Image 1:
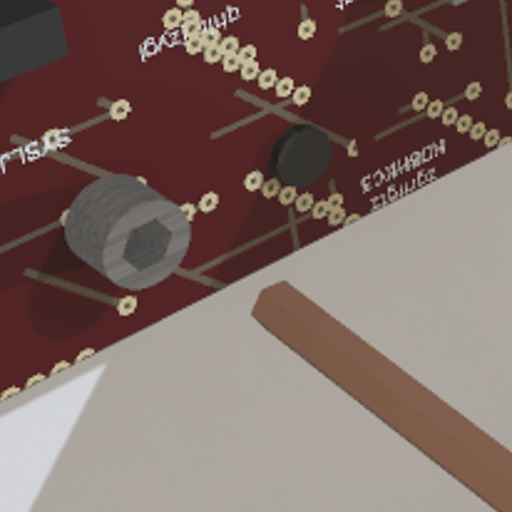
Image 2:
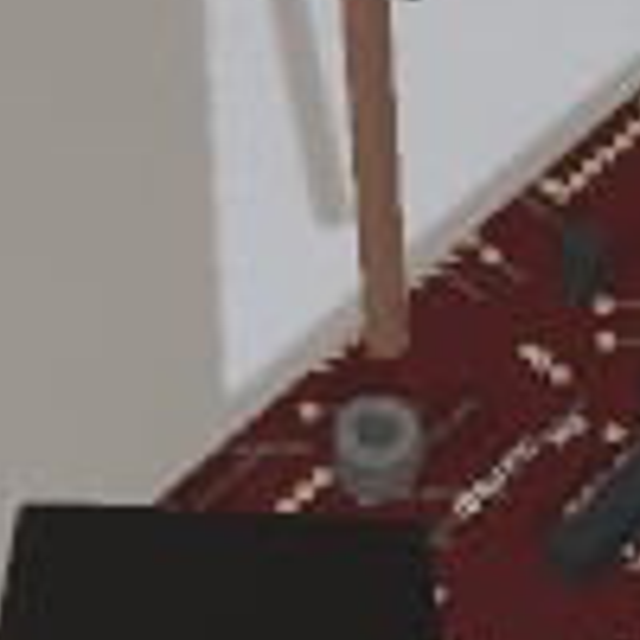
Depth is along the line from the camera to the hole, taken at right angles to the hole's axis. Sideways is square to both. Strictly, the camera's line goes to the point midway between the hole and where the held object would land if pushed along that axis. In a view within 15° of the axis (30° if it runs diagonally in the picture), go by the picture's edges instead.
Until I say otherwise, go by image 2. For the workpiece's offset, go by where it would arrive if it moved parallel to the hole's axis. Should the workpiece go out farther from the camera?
Yes
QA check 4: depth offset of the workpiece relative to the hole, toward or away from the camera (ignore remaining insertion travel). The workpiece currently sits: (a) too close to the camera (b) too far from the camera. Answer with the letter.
a
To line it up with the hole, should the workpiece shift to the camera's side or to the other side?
the other side
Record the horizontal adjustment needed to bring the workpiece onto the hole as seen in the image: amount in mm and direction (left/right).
0.7 mm left
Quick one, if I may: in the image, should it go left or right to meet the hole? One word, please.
left
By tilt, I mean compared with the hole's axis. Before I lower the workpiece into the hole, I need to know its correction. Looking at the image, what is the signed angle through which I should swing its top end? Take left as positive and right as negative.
-3°
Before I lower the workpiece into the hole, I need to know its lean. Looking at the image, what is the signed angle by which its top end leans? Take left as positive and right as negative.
3°
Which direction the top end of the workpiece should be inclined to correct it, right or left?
It should be inclined to the right.
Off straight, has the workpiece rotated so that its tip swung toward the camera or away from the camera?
Toward the camera
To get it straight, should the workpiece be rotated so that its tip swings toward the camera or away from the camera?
Away from the camera
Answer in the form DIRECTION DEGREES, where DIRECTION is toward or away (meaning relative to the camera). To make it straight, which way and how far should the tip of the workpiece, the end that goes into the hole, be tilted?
away 3
